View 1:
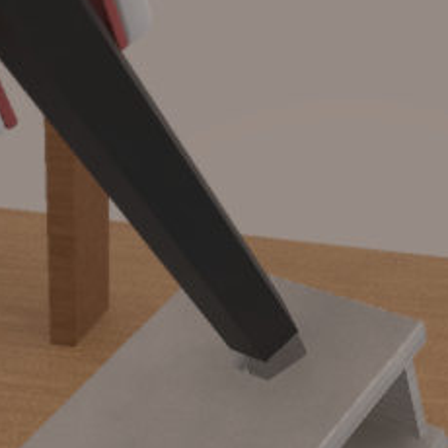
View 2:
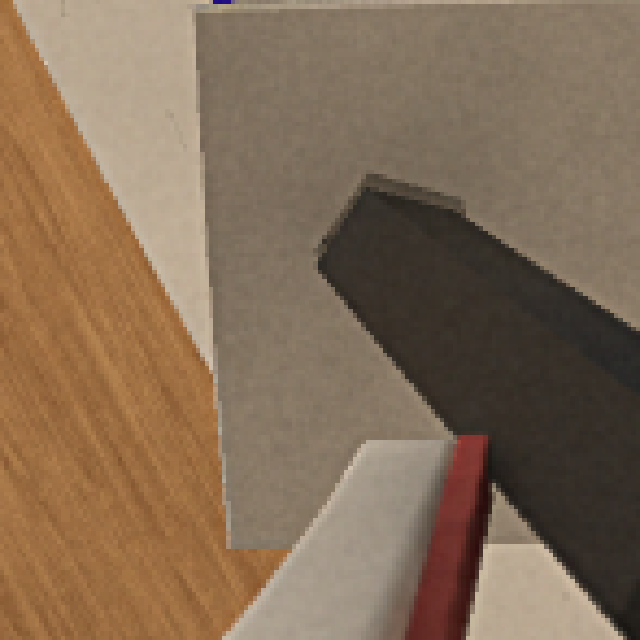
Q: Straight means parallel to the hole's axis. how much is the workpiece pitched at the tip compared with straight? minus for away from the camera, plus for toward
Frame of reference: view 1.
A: -12°
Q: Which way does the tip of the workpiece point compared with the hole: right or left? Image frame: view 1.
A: Right
